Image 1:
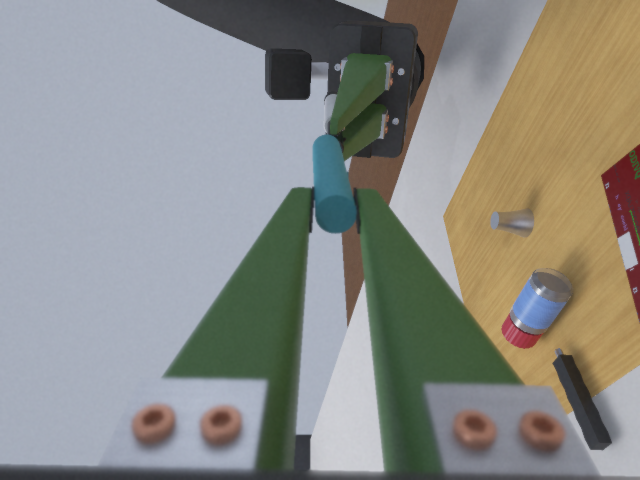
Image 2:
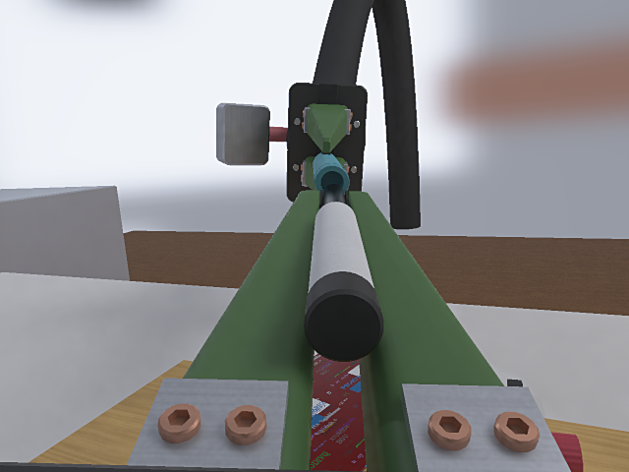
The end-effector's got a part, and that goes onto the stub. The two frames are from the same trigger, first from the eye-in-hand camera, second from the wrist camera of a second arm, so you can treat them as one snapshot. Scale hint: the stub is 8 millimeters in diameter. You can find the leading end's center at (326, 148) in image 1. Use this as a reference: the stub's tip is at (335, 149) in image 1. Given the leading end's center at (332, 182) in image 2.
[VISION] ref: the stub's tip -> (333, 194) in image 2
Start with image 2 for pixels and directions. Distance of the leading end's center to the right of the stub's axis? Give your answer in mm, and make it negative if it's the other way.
0
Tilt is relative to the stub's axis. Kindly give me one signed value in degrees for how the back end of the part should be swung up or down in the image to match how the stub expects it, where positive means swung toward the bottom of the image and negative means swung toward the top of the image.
-2°
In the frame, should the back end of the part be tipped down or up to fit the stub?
up
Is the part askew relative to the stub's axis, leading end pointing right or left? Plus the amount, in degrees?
Right, 2 deg
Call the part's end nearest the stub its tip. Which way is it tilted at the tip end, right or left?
right
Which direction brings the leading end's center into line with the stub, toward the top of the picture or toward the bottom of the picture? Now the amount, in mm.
Down, 4 mm
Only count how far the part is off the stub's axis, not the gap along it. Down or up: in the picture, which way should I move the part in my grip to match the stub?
down
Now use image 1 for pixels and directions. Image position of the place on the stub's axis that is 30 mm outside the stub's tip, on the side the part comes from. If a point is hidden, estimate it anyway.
(336, 171)
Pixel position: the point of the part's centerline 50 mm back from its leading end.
(331, 183)
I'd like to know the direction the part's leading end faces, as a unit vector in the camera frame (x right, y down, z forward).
[-0.03, -0.43, 0.90]
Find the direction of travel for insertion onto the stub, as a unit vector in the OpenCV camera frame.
[0.01, -0.46, 0.89]
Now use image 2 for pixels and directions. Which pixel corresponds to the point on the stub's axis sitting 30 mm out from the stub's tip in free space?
(332, 181)
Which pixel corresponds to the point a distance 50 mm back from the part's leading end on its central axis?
(327, 169)
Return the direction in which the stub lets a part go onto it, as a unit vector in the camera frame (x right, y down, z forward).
[-0.02, 0.26, -0.96]
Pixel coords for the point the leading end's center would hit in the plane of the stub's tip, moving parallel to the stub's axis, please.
(332, 182)
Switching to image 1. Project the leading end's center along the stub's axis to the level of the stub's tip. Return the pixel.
(326, 147)
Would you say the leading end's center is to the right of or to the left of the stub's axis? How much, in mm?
Left, 4 mm
